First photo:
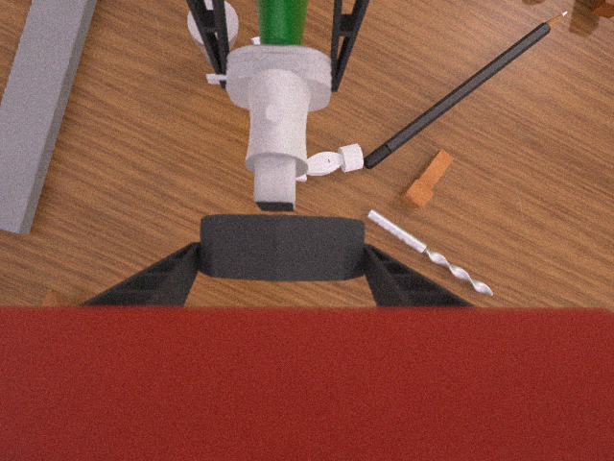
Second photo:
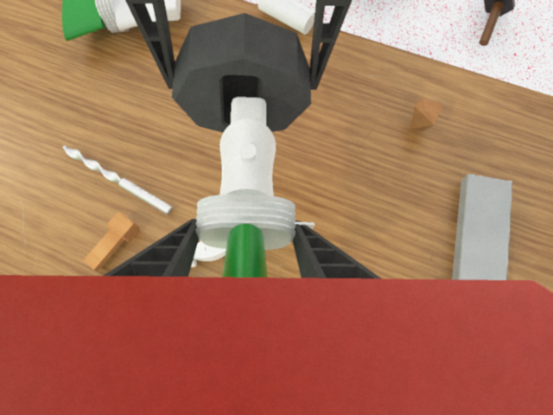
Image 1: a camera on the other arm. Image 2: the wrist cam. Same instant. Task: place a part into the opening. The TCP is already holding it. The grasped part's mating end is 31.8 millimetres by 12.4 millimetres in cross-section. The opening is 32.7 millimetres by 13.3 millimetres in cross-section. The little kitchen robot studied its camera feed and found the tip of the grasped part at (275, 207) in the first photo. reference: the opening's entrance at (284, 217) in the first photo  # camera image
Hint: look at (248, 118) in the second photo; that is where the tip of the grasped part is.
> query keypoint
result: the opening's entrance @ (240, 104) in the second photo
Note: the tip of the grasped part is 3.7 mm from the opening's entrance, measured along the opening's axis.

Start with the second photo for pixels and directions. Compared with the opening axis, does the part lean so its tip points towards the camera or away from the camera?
Towards
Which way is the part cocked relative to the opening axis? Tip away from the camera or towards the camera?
Towards
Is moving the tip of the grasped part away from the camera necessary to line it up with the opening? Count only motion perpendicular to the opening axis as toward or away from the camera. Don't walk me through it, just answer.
No
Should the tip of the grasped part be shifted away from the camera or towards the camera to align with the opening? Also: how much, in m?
0.004 m towards
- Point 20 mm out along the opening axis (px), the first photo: (286, 156)
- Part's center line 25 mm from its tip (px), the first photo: (278, 133)
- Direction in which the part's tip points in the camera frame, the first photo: [-0.03, 1.00, -0.06]
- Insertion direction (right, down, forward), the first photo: [-0.02, 1.00, -0.01]
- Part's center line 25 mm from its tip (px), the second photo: (247, 178)
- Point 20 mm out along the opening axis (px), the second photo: (239, 150)
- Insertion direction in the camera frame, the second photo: [0.00, -0.93, 0.36]
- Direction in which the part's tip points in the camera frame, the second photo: [0.00, -0.95, 0.31]
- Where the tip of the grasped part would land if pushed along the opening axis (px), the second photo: (248, 110)
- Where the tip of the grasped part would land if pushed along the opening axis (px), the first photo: (275, 218)
